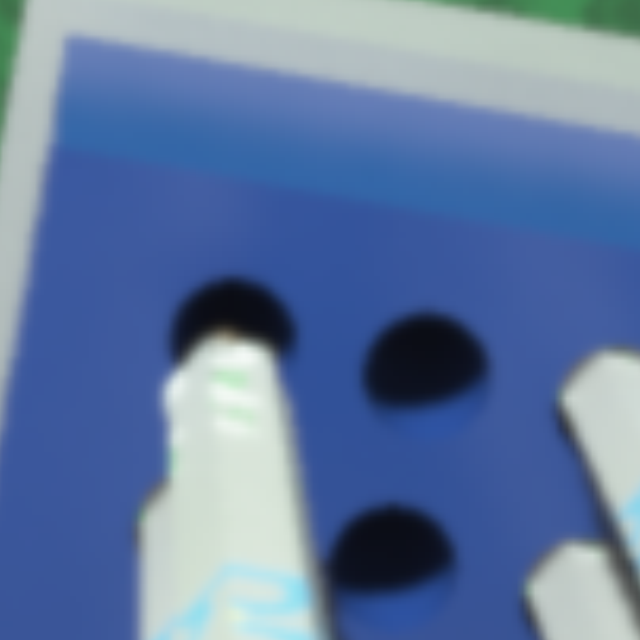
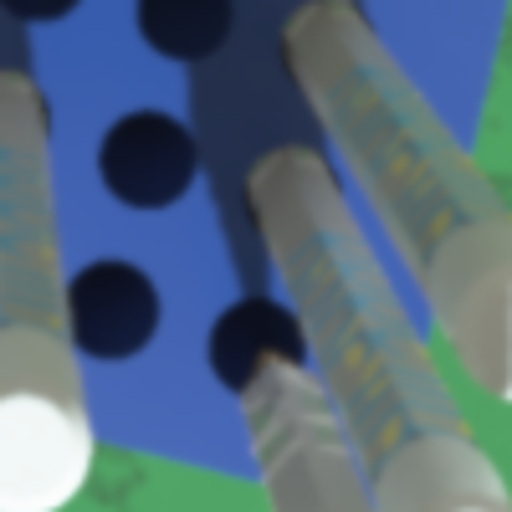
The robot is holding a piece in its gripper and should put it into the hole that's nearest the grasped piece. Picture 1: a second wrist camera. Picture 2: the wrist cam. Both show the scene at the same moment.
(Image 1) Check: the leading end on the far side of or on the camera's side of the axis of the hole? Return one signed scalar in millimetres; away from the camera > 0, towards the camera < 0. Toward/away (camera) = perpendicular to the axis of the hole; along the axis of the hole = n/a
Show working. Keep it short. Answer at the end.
Image 1: leading end at [222, 337], hole at [233, 341]
Image 2: leading end at [265, 353], hole at [257, 348]
Let g be the gap along the axis, d the offset away from image 1's camera, and s the offset to the right in image 1
s ≈ -0.7 mm
In image 1 it looks -0.4 mm out along the axis: 0.29 g + 0.96 d + 0.01 s = -0.4
In image 2 it looks 0.6 mm out along the axis: 0.35 g - 0.89 d - 0.28 s = 0.6
Solving: g = 0.1 mm, d = -0.4 mm
So: -0.4

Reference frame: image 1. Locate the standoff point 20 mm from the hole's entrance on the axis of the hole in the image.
[244, 434]

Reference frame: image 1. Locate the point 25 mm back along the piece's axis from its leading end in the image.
[235, 455]

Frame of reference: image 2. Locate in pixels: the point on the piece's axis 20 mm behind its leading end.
[295, 438]

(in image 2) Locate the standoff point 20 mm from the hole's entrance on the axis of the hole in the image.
[286, 433]

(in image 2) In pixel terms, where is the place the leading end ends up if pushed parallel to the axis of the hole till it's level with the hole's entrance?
[264, 352]

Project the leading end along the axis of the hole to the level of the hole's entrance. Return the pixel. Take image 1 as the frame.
[222, 336]
